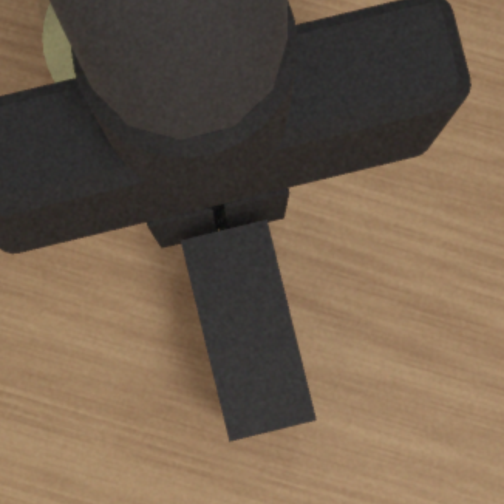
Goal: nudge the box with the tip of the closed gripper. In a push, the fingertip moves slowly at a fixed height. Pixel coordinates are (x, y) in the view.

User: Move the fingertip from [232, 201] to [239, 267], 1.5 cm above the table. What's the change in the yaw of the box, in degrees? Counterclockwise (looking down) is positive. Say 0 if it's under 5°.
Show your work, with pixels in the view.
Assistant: In the view, it goes mostly down.
The center of mass is at [248, 336].
The push's line passes through the center of mass.
Pushing down, through the center of mass, slides it with almost no turn.
Answer: 0
